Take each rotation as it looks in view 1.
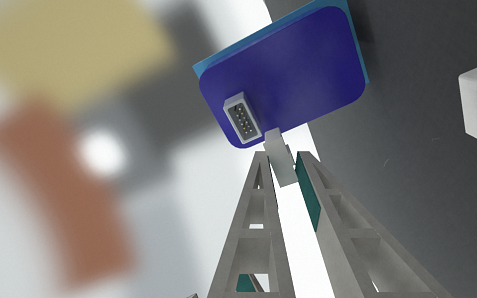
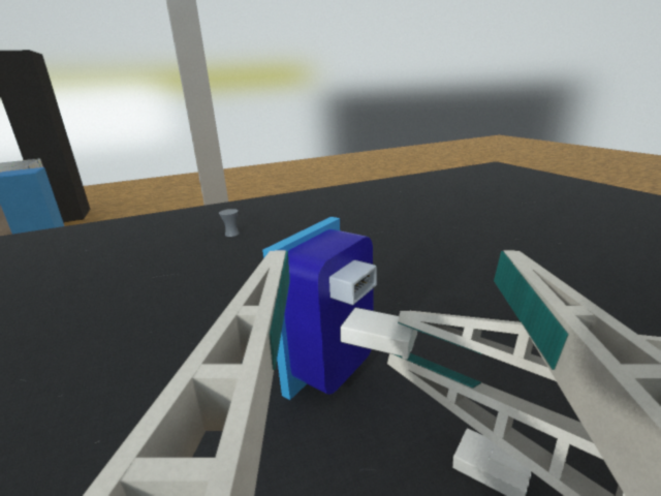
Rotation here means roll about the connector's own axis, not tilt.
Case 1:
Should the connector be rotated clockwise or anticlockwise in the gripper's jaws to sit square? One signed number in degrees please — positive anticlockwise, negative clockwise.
-22

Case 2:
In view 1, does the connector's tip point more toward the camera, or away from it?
Away

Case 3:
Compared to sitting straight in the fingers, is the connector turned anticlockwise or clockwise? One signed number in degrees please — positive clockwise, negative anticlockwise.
-22
